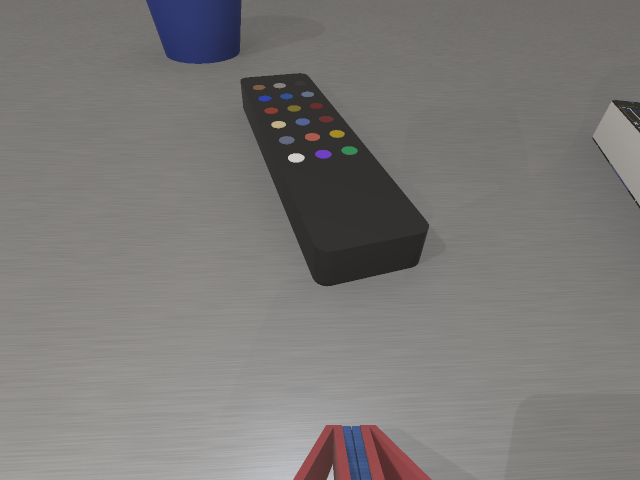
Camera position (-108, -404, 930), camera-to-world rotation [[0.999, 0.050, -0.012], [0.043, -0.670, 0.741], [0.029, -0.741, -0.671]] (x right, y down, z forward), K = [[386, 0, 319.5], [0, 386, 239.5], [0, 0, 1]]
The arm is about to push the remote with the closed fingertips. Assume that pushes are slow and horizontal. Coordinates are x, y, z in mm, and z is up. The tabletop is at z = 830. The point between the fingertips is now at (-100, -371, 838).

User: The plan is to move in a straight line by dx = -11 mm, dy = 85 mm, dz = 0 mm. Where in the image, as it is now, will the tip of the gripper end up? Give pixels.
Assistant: (318, 209)

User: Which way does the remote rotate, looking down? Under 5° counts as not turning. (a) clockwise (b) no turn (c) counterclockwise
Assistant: b

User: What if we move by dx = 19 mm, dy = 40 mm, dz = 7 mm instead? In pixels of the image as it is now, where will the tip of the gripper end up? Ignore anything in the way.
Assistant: (416, 288)

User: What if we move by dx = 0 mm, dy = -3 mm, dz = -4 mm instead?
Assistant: (349, 465)
